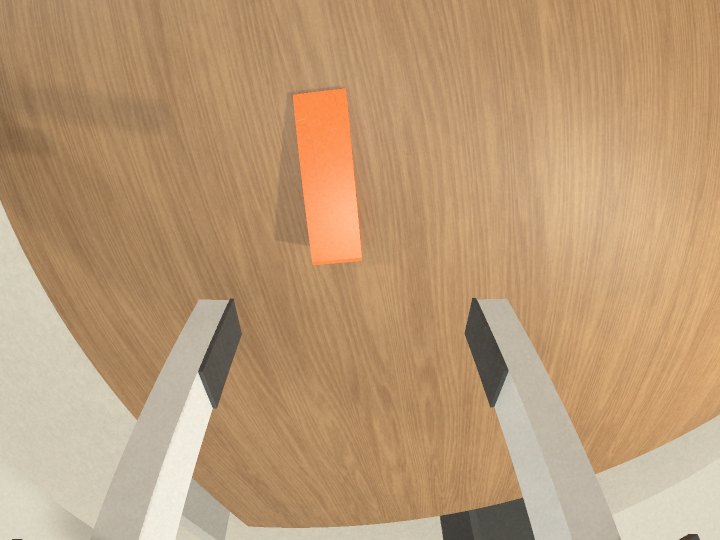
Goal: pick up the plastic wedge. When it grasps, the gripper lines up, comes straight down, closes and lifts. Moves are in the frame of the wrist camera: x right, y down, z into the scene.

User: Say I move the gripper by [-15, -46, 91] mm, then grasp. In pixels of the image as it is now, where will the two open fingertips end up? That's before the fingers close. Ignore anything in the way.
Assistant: [269, 205] and [389, 204]

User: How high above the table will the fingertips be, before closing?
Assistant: 14 mm

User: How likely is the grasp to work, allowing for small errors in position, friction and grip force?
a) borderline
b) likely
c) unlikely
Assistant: b

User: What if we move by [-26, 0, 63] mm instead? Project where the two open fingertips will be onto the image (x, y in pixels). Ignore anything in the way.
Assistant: [228, 298] and [367, 298]

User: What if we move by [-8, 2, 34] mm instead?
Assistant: [246, 309] and [419, 310]

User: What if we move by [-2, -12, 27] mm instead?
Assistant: [258, 272] and [440, 272]

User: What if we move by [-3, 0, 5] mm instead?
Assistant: [234, 314] and [452, 313]

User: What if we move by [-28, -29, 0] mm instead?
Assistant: [152, 215] and [365, 209]

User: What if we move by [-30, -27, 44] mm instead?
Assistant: [205, 234] and [360, 231]

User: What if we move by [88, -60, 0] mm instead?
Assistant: [539, 116] and [672, 145]

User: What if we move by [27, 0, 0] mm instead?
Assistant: [334, 318] and [551, 312]
